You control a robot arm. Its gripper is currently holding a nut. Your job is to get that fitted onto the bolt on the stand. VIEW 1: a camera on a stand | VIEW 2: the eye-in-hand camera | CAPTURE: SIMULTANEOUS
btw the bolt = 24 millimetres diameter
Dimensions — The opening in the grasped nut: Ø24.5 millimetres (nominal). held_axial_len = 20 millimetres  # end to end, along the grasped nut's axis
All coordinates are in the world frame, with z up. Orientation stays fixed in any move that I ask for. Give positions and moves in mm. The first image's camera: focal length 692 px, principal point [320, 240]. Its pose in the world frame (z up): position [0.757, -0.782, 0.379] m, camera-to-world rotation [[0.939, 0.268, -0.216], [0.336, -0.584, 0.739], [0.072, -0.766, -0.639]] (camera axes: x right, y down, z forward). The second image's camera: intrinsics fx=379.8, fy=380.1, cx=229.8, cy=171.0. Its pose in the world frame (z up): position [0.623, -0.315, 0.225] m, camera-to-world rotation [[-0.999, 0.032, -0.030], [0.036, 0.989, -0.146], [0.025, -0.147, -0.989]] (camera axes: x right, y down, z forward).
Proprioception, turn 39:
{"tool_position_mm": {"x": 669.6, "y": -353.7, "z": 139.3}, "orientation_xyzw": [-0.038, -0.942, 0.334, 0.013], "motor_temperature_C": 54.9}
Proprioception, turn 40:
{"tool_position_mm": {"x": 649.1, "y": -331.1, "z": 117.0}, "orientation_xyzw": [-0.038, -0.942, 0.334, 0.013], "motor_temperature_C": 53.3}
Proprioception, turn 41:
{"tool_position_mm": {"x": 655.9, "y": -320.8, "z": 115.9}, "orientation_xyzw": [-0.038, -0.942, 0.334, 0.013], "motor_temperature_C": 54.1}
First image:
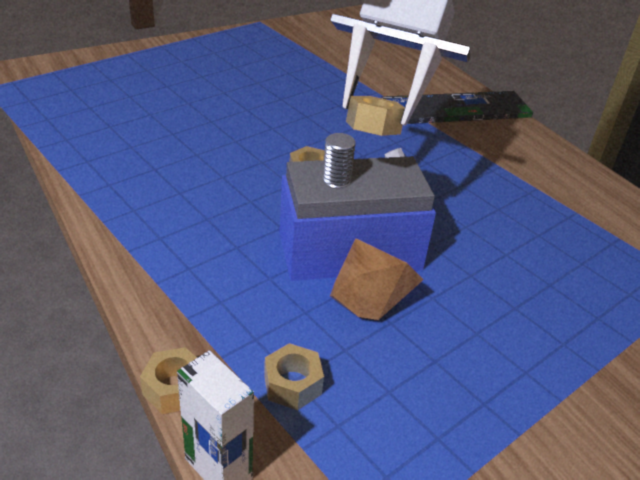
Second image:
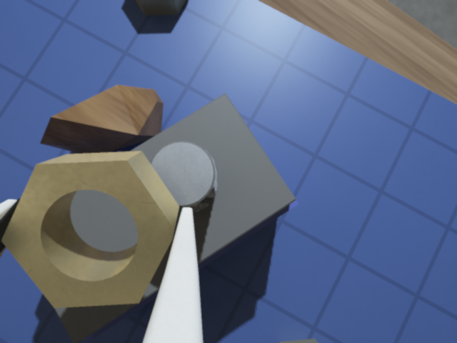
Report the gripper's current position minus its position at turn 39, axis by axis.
{"x": -13.7, "y": 32.9, "z": -23.4}
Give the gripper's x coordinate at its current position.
655.9 mm
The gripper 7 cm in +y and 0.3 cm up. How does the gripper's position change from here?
{"x": 0.0, "y": 70.0, "z": 3.0}
